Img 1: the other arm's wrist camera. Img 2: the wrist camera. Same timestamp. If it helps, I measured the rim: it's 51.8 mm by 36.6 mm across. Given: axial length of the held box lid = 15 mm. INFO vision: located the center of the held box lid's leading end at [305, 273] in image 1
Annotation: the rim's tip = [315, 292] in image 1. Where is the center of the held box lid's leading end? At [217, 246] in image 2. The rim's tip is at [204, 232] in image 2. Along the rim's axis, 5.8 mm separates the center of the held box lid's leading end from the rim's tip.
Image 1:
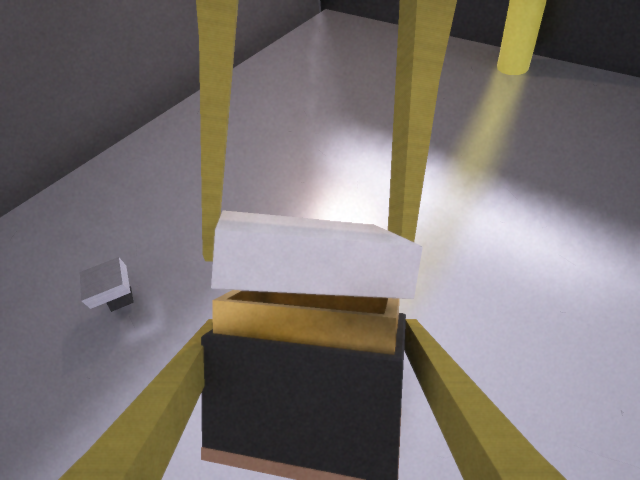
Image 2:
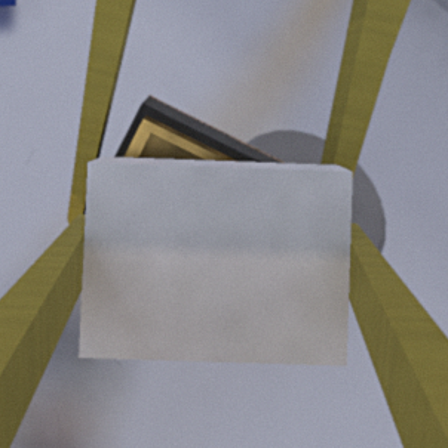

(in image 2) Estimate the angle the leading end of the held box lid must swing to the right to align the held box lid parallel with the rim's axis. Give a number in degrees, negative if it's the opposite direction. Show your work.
Leading end at [217, 246]
10 mm back along its center line: [217, 257]
If it were straight, that would be at [220, 260]
The difference has a component of 2.7 px to the left
At about 4.59 px/mm, that's 2.7 / 4.59 = 0.6 mm
Its back end leans asin(0.6 / 10) = 3° that way, so its leading end points to the right
Final answer: -3
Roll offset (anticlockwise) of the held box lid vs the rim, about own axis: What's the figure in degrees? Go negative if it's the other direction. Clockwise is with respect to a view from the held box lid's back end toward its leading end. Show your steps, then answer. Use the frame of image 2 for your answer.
Across its leading end, its midline runs from [99, 242] to [335, 250]
Matched to the rim, that would run from [112, 193] to [322, 300]
So it's rolled about 25° anticlockwise
Final answer: 25
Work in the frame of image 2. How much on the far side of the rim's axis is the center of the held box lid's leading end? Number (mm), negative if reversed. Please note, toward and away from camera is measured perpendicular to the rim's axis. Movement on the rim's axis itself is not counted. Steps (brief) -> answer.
Image 2: leading end at [217, 246], rim at [204, 232]
Image 1: leading end at [305, 273], rim at [315, 292]
Let g be the gap along the axis, d the offset away from image 2's camera, and s the offset to the right in image 2
s ≈ 2.5 mm
In image 2 it looks 3.8 mm out along the axis: 0.28 g + 0.96 d - 0.03 s = 3.8
In image 1 it looks 5.9 mm out along the axis: 0.97 g + 0.22 d - 0.1 s = 5.9
Solving: g = 5.8 mm, d = 2.3 mm
Final answer: 2.3
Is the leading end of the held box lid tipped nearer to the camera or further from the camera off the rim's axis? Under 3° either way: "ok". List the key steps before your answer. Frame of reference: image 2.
If it were straight, the held box lid would be seen about 18° from end-on
It's seen about 13° from end-on
Its back end leans 18 - 13 = 5° nearer to the camera, so its leading end points further from the camera
Final answer: further
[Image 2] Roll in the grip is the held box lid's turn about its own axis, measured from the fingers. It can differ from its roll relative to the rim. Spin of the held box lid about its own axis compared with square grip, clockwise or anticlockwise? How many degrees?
0°
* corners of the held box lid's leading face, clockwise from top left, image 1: [219, 253], [368, 263], [413, 299], [210, 289]
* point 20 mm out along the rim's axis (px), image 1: [316, 230]
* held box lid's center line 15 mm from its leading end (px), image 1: [310, 227]
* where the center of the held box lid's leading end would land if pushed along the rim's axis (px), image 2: [216, 239]
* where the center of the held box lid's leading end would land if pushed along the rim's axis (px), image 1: [305, 291]
